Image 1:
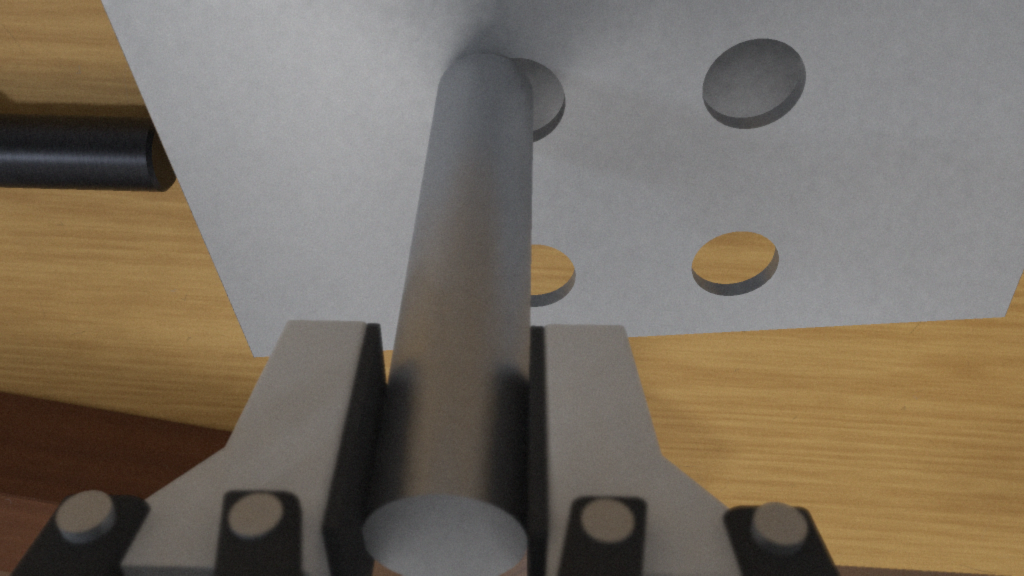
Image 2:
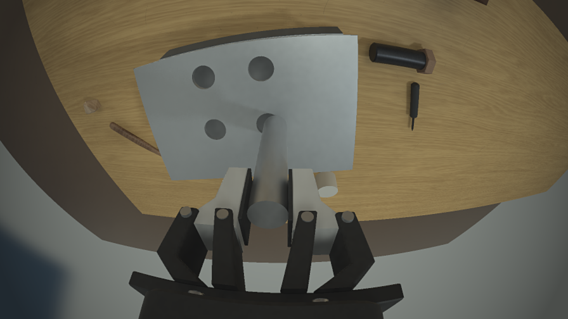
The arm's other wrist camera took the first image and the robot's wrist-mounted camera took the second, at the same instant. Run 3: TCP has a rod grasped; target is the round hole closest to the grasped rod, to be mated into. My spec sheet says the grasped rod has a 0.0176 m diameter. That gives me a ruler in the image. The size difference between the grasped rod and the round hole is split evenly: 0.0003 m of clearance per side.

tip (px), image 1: (485, 97)
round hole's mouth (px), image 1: (515, 103)
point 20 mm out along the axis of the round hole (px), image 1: (514, 166)
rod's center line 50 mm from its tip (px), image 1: (468, 282)
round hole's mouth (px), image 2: (268, 124)
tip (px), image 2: (275, 126)
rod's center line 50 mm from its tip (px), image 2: (272, 162)
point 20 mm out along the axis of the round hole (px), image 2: (265, 136)
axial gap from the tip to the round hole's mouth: 0 mm
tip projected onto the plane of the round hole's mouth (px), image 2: (275, 126)
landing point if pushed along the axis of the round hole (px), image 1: (485, 96)
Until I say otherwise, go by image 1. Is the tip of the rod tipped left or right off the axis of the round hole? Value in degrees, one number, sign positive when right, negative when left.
1
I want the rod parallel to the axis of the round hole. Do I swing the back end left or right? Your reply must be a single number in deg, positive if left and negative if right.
-1
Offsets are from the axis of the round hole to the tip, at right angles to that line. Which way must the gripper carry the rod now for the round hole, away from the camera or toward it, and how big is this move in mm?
Away from the camera, 1 mm.
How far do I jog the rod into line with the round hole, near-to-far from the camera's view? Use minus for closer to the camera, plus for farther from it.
+1 mm
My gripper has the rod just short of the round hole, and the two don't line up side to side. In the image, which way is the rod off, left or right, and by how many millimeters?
Left, 6 mm
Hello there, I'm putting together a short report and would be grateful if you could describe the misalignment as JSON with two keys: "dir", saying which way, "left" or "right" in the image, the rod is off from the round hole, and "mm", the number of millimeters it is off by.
{"dir": "left", "mm": 6}
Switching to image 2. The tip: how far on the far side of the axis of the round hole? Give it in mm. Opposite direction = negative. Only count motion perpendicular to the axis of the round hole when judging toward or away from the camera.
0
